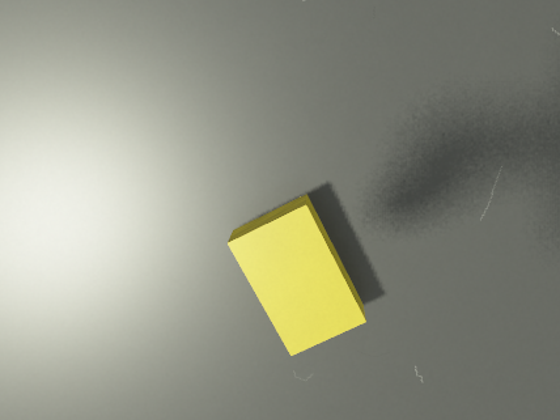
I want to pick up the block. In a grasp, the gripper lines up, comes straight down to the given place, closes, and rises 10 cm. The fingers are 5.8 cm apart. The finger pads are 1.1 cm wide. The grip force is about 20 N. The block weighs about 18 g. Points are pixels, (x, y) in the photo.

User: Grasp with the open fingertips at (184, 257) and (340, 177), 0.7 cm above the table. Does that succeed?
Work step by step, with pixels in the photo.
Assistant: Way in: clear.
The fingers overlap it by 0.9 cm from their tips.
Width at the pads: 2.7 cm
Once gripped, the pads press on it head-on.
Weight: about 18 g
Center of mass: (298, 275), 2.1 cm horizontally from the middle of where it's gripped
The pads can hold that.
Answer: Yes
